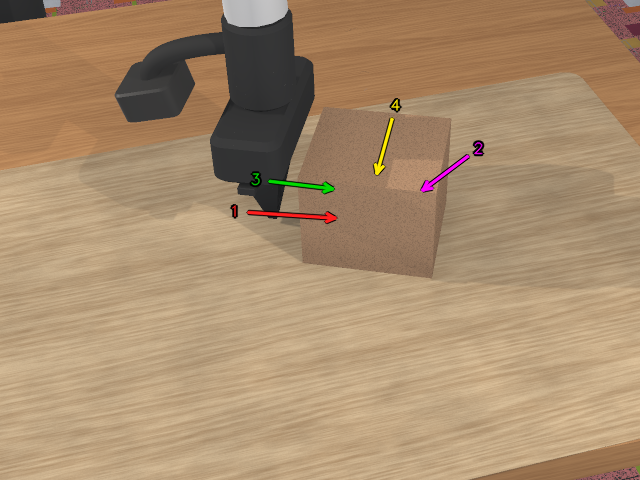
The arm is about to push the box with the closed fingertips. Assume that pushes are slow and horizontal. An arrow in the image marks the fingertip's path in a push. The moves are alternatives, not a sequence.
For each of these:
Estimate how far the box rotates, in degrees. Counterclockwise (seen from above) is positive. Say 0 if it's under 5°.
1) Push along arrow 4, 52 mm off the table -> 0
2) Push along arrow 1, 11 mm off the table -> 0
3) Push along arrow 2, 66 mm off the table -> -17
